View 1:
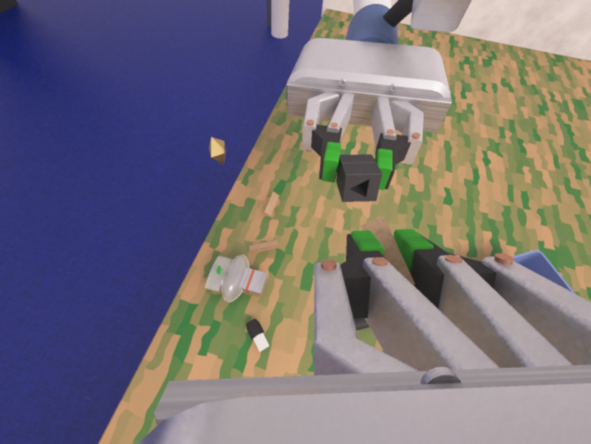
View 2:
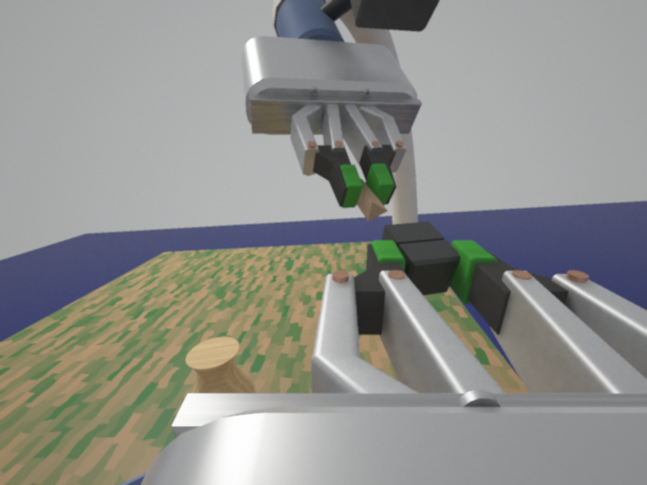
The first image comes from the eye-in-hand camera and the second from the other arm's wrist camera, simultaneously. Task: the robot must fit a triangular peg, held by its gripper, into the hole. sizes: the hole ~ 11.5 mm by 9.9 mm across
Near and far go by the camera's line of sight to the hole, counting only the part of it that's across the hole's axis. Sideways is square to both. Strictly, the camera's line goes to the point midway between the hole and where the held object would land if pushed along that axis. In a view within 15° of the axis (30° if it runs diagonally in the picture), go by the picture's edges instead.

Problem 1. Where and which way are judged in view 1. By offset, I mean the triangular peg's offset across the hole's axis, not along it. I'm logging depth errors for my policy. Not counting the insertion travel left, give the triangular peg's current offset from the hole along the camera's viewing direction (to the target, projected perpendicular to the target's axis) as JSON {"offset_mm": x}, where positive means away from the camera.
{"offset_mm": 2.0}
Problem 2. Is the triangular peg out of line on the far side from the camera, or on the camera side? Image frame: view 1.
On the far side from the camera, 2.0 mm.
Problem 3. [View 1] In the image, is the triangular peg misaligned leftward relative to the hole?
Yes
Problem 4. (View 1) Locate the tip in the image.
[374, 225]
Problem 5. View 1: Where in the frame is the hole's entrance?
[361, 188]
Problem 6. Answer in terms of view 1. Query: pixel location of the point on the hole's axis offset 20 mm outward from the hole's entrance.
[370, 211]
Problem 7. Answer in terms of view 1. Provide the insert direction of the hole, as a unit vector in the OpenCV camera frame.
[-0.03, -0.63, 0.78]
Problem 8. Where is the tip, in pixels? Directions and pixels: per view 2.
[376, 211]
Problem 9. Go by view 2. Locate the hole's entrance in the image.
[402, 240]
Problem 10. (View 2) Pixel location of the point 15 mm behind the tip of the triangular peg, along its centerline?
[365, 197]
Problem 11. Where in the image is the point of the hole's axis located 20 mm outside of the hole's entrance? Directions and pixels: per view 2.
[383, 215]
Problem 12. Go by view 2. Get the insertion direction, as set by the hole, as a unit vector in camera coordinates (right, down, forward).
[0.23, 0.58, -0.78]
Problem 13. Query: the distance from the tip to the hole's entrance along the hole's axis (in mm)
27.8 mm
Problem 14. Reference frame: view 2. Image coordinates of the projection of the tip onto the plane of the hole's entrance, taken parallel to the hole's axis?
[400, 244]
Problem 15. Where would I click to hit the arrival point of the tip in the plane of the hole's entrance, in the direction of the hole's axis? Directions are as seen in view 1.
[361, 192]
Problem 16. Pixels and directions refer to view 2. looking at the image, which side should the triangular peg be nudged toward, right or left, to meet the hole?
right
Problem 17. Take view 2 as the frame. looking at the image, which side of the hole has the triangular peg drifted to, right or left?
left
